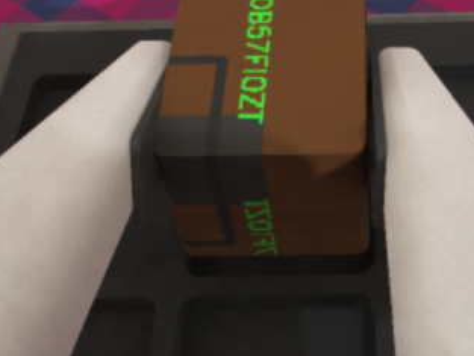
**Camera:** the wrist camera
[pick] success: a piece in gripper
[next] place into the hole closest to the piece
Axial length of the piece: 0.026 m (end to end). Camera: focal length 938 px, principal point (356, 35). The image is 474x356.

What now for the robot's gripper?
Move the piece 0.7 mm to the far side. Then push it straight in.
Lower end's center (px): (282, 145)
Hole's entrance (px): (285, 162)
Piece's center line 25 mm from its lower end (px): (268, 42)
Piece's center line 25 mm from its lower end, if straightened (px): (267, 42)
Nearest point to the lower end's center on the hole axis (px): (282, 141)
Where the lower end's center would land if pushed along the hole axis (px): (286, 166)
